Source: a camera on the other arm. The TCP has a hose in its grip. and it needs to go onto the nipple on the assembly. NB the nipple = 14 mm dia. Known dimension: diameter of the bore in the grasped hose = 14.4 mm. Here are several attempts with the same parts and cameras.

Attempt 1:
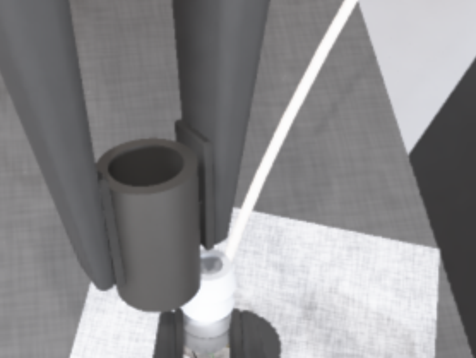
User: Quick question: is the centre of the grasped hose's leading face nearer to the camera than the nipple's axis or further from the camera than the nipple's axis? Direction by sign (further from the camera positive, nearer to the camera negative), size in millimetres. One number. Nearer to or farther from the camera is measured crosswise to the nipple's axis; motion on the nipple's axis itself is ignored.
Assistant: -8
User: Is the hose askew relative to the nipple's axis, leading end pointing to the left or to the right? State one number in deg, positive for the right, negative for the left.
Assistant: +2

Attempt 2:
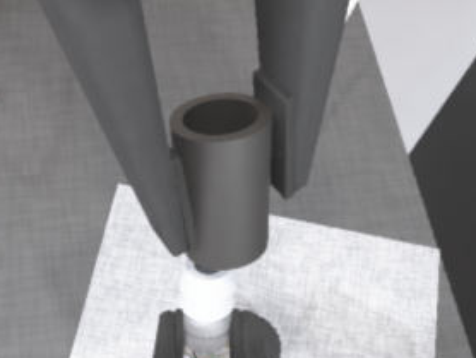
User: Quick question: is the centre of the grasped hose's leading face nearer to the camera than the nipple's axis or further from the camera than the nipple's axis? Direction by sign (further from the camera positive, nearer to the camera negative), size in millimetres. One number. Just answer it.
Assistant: +1
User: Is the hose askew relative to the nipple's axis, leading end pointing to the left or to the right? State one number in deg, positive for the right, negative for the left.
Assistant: +5

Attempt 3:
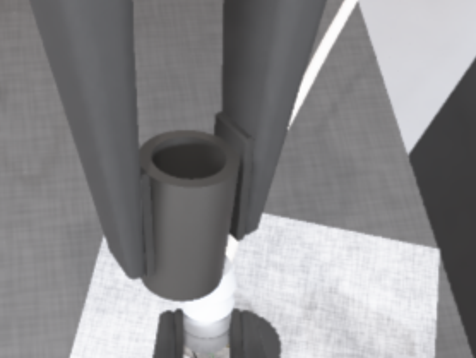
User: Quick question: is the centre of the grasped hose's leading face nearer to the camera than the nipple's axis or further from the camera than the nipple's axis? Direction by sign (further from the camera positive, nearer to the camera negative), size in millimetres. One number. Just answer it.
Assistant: -4
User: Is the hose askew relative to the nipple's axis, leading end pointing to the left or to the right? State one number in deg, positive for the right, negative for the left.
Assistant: -3

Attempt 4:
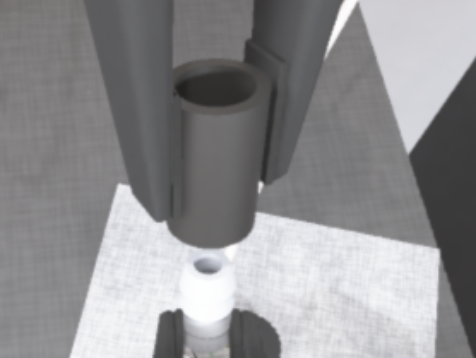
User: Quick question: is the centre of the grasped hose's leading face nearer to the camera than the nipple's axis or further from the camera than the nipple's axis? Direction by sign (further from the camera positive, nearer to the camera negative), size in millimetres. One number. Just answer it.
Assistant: 0
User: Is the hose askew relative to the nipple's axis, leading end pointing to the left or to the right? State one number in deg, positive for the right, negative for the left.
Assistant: 0

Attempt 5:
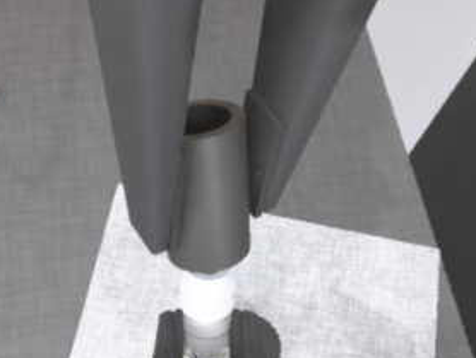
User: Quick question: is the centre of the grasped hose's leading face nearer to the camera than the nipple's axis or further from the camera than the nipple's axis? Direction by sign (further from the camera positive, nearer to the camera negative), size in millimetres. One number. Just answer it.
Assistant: 0
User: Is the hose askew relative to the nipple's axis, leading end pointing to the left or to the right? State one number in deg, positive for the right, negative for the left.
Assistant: +7

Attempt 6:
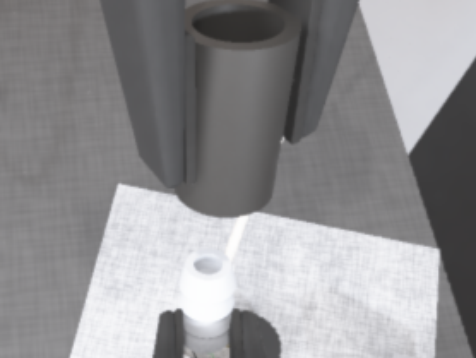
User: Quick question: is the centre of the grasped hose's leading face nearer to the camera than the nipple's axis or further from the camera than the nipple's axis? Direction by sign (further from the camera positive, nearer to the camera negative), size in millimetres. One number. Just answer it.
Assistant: -5
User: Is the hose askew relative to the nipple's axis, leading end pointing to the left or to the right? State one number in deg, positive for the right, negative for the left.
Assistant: -1

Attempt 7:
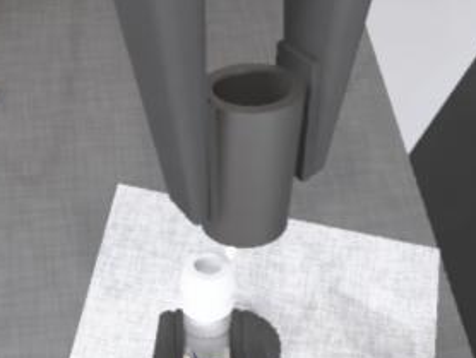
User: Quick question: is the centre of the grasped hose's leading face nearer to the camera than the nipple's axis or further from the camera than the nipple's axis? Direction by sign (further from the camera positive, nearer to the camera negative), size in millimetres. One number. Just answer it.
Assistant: +3
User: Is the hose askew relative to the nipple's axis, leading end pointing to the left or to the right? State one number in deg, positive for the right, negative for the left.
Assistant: +2

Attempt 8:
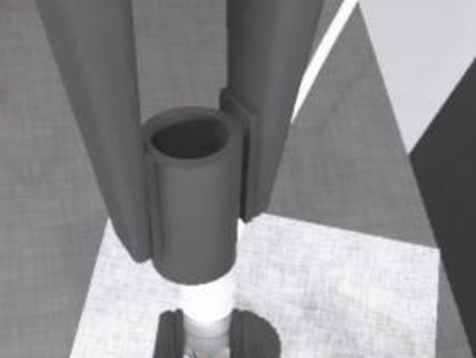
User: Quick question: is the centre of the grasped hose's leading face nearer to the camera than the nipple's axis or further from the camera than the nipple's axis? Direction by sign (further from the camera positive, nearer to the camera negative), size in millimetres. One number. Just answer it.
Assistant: -4
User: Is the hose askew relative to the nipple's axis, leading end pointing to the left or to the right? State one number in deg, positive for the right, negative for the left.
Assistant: +2
